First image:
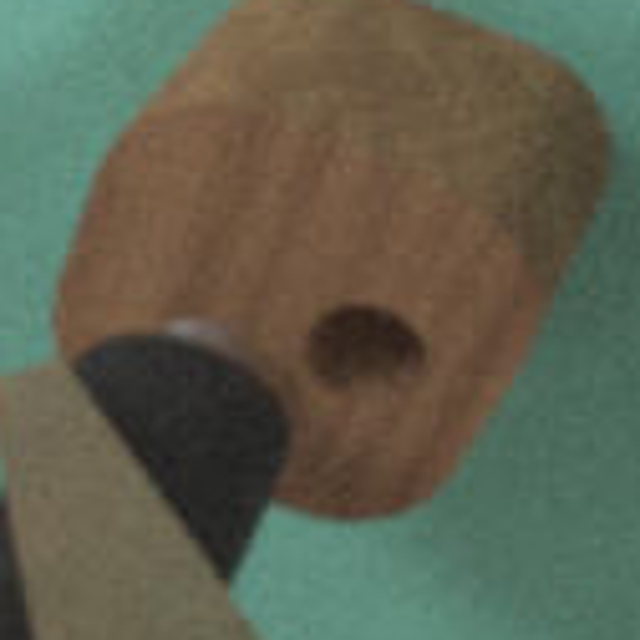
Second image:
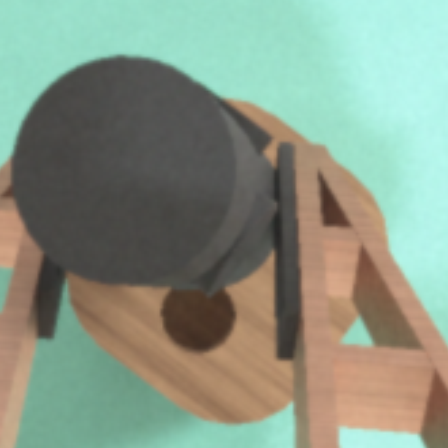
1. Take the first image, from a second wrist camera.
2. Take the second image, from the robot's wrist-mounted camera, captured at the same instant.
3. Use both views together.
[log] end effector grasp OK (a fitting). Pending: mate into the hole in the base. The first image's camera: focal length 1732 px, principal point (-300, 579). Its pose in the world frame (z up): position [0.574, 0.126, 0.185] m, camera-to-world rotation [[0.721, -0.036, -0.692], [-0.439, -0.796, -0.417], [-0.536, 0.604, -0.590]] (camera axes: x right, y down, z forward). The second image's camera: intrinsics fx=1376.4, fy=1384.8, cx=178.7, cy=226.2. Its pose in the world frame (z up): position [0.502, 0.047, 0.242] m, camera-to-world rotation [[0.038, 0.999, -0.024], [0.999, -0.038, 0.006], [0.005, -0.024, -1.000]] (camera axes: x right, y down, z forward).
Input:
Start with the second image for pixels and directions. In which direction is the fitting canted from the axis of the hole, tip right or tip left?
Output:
Right

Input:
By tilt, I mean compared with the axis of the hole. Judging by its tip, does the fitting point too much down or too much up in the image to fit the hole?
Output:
down

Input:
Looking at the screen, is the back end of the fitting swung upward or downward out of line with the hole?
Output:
upward

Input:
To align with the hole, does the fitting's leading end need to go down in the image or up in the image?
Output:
Down

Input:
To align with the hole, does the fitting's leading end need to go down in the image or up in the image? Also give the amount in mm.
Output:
Down, 14.2 mm

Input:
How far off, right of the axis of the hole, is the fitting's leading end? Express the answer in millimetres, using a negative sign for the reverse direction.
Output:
2.1
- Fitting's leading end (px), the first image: (206, 357)
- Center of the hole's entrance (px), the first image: (365, 355)
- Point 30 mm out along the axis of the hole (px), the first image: (249, 554)
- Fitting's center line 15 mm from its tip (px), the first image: (150, 467)
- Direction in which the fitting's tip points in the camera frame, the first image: [0.48, -0.73, 0.49]
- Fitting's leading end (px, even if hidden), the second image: (213, 213)
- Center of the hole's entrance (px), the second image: (197, 315)
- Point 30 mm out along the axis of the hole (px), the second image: (202, 325)
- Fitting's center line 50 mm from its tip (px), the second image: (148, 182)
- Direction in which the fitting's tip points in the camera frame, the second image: [0.16, 0.05, 0.99]
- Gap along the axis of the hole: 1.2 mm
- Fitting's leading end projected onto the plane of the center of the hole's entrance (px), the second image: (212, 213)
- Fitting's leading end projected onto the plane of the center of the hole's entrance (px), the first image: (211, 350)

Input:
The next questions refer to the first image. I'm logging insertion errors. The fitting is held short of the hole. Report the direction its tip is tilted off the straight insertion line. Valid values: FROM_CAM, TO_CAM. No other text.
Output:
TO_CAM

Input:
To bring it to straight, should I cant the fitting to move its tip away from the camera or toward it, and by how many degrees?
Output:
Tip away from the camera, 8°
